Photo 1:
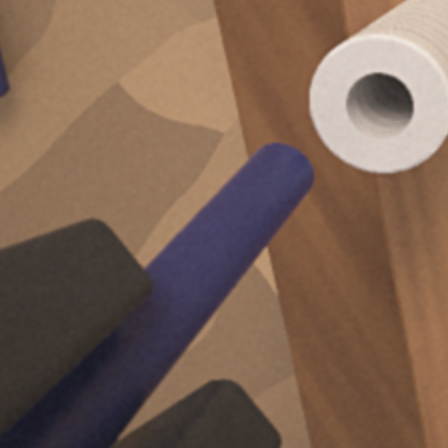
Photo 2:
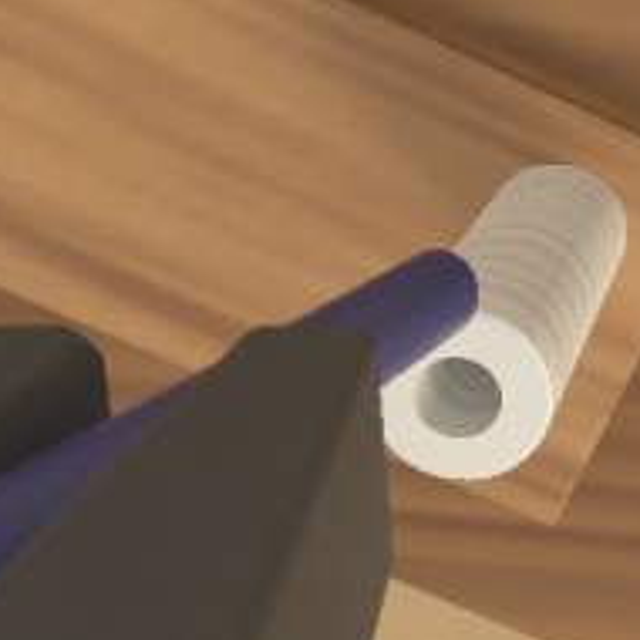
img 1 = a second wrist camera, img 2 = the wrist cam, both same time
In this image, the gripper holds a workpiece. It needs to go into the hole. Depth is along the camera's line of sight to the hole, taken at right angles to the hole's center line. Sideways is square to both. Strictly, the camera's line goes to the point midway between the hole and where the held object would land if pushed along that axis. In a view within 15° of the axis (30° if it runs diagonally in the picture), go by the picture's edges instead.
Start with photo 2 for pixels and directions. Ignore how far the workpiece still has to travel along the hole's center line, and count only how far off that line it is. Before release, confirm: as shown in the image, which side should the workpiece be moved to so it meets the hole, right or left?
Right

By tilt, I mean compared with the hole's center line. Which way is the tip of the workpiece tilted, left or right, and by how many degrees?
Right, 12 degrees

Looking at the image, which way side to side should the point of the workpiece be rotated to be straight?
Left

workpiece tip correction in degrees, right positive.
-12

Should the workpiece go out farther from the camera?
Yes

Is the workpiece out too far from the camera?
No

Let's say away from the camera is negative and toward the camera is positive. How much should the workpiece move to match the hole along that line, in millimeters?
-9.1 mm

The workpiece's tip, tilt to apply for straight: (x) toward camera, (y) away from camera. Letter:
x

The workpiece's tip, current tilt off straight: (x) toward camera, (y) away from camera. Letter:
y

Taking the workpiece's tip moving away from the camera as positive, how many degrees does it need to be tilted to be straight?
-6°
